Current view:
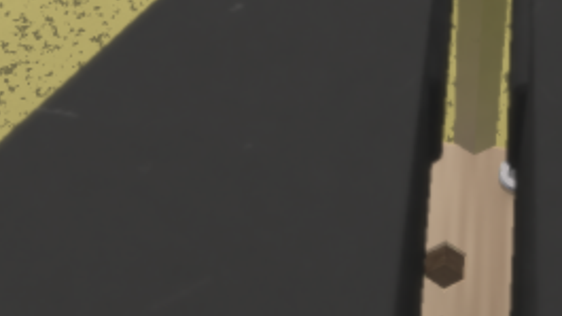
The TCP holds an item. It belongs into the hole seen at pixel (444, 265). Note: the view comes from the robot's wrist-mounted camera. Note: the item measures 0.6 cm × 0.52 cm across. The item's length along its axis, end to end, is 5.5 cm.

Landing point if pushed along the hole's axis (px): [467, 221]

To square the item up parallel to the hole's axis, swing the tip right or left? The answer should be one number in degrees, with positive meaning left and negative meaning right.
1

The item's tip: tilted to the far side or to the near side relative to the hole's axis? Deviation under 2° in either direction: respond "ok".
ok
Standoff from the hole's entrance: 25 mm
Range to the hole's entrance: 15.7 cm

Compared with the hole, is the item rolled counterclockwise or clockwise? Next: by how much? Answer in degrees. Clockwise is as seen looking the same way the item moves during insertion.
1° clockwise

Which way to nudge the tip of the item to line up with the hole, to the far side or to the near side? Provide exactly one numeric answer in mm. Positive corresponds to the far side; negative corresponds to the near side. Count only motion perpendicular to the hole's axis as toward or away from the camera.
-7
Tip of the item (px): [475, 134]
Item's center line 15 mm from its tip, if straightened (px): [481, 69]
